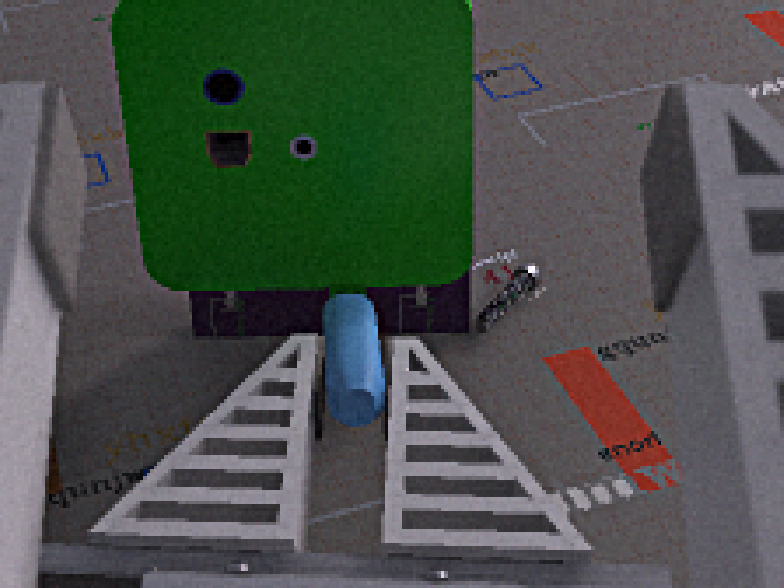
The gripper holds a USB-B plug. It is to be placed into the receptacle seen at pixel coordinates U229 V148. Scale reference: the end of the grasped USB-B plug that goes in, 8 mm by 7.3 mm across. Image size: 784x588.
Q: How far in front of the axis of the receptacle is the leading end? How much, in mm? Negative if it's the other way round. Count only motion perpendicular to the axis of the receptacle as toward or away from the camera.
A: -31

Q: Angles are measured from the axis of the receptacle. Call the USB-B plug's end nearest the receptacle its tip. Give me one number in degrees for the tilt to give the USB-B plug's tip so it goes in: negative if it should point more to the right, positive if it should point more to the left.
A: -1.9°

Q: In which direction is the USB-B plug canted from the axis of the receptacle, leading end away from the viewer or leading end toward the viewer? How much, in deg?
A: away, 14.6°

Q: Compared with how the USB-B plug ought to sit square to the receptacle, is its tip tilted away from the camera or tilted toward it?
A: Away from the camera

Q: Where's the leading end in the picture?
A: (347, 298)

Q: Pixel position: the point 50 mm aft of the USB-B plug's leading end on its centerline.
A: (356, 401)

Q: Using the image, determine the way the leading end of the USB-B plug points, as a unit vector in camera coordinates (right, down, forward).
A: [-0.05, -0.31, 0.95]

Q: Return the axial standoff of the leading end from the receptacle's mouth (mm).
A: 9 mm

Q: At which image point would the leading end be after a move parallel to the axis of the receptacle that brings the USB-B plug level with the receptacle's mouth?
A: (347, 275)

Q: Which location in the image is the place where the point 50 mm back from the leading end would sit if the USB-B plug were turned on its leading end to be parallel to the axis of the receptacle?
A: (341, 455)
